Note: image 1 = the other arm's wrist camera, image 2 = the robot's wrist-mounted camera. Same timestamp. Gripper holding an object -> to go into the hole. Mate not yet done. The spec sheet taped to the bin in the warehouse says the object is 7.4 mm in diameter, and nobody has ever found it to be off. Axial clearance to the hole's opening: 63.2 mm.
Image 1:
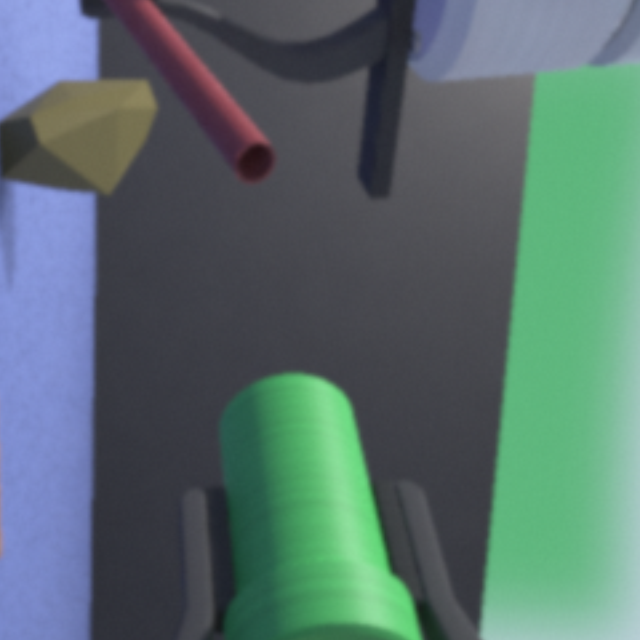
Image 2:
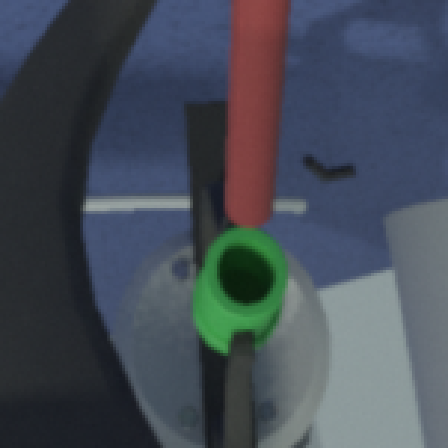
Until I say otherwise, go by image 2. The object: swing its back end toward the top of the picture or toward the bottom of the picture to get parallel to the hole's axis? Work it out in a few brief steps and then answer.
Tip at (249, 204)
30 mm back along its center line: (256, 89)
If it were straight, that would be at (263, 150)
The difference has a component of 63.0 px toward the top of the picture
At about 7.6 px/mm, that's 63.0 / 7.6 = 8.3 mm
Its back end leans asin(8.3 / 30) = 16° that way, so its tip points toward the bottom of the picture
So: Down

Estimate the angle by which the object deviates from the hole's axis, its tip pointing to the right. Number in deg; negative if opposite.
+1

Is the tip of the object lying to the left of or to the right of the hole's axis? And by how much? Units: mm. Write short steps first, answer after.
Tip at (249, 204), hole at (246, 271)
Gap along the axis ≈ 63.2 mm
Pushed straight in, it lands at (230, 281)
Its miss has a component of 16.7 px to the left
Scale that way ≈ 5.05 px/mm
Offset = 16.7 / 5.05 = 3.3 mm
So: Left, 3.3 mm

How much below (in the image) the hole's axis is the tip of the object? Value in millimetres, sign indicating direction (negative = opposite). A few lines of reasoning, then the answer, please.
Tip at (249, 204), hole at (246, 271)
Gap along the axis ≈ 63.2 mm
Pushed straight in, it lands at (230, 281)
Its miss has a component of 9.5 px toward the bottom of the picture
Scale that way ≈ 5.58 px/mm
Offset = 9.5 / 5.58 = 1.7 mm
So: +1.7

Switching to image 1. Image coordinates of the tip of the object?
(255, 162)

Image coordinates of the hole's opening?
(285, 425)

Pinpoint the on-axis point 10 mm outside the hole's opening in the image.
(277, 376)

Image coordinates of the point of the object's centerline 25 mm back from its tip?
(206, 101)

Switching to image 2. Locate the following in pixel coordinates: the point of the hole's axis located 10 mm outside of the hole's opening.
(249, 261)

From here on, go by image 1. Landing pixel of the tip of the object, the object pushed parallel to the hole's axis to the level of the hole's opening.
(299, 404)

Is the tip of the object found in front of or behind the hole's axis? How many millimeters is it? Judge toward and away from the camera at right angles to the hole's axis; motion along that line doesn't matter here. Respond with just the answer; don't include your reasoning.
In front, 3.1 mm

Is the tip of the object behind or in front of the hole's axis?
In front

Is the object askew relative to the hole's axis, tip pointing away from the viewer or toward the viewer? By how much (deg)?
Away, 3°
